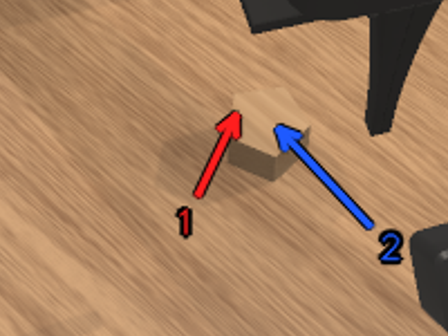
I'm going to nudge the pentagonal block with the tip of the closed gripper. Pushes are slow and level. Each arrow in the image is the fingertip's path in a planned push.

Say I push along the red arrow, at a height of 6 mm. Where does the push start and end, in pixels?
From (198, 194) to (235, 115)

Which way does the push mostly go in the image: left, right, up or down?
up

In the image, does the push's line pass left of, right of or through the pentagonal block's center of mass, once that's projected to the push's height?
Left of it

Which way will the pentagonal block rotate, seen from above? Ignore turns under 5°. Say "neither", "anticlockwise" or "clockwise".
clockwise
